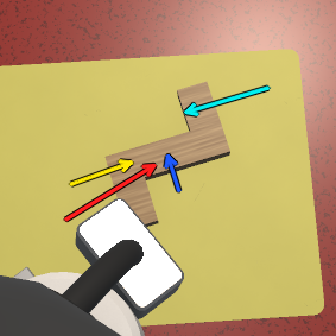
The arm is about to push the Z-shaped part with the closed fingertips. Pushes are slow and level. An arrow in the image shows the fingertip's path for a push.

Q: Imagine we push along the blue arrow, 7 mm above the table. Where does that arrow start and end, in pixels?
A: From [178, 190] to [168, 156]

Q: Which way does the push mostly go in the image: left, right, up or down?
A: up

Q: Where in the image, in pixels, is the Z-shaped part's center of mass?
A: [167, 156]

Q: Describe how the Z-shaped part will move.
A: It slides along with almost no turn.
